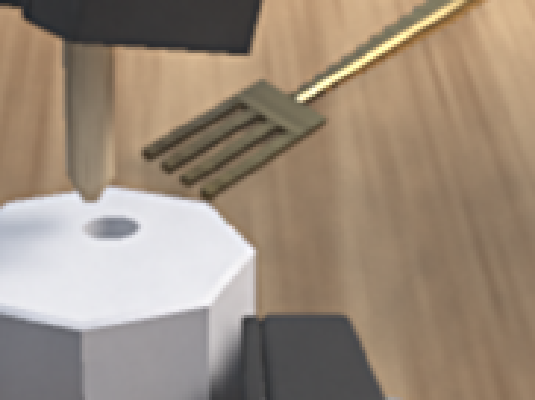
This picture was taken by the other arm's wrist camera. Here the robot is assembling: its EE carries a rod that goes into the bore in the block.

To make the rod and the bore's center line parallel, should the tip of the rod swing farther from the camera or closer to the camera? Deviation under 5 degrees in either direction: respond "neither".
neither
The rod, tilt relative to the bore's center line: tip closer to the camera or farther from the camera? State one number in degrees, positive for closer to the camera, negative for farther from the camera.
-1.9
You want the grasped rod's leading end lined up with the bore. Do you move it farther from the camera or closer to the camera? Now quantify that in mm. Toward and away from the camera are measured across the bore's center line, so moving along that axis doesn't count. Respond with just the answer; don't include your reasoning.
0.7 mm closer
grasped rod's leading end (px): (91, 200)
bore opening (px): (111, 227)
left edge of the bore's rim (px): (82, 228)
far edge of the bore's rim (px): (110, 215)
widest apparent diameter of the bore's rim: 58 px
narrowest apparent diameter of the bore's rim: 24 px
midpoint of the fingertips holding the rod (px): (98, 20)
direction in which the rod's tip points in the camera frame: [-0.02, 0.93, 0.37]
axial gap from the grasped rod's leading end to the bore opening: 2.7 mm
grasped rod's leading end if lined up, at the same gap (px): (110, 202)
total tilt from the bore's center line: 2.1 degrees
